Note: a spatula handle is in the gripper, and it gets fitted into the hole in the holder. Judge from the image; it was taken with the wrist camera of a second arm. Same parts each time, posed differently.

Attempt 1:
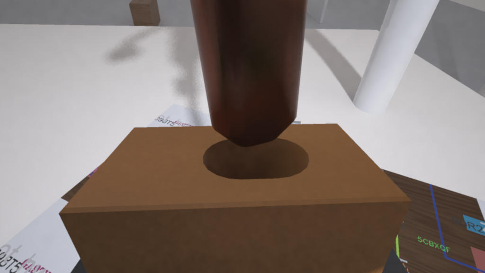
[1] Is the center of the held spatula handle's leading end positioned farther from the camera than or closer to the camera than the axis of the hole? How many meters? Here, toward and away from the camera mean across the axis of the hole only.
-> Farther, 0.003 m
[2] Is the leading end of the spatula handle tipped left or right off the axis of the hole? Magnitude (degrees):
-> Right, 2.5°
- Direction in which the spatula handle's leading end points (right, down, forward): [0.05, 0.79, 0.61]

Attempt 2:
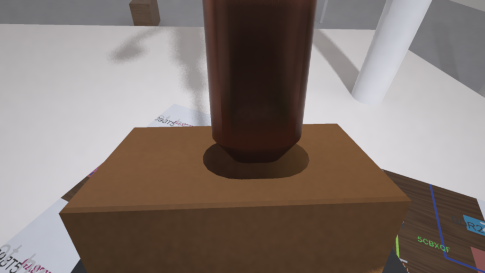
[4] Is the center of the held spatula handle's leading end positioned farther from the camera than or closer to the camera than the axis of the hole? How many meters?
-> 0.000 m
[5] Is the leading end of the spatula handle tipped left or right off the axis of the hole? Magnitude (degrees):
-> 0.0°
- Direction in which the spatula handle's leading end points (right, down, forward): [0.00, 0.89, 0.45]

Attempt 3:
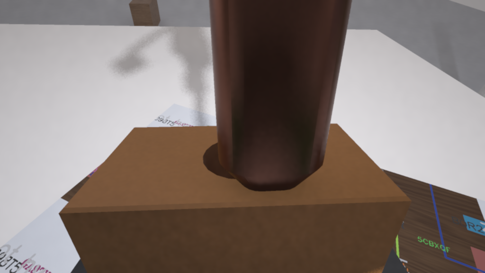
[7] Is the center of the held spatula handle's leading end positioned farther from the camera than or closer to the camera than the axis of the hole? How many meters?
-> Closer, 0.007 m
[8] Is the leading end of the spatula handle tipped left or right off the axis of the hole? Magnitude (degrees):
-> 0.0°
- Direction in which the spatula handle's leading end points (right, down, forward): [0.00, 0.89, 0.45]

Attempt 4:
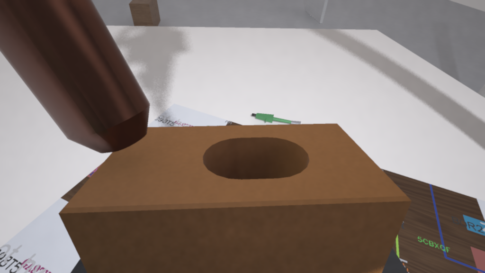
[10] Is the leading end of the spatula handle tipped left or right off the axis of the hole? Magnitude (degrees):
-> Right, 19.2°
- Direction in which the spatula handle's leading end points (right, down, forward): [0.35, 0.85, 0.40]

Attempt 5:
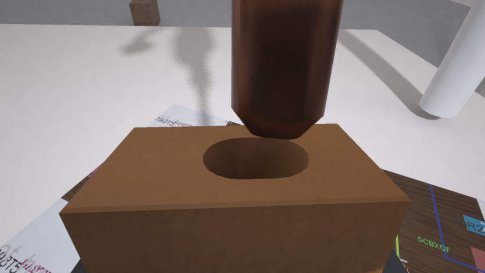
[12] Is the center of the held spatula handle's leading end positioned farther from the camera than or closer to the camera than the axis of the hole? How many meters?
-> Farther, 0.001 m
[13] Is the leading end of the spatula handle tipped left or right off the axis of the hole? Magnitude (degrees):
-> Left, 1.3°
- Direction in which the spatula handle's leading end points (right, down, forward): [-0.03, 0.91, 0.41]
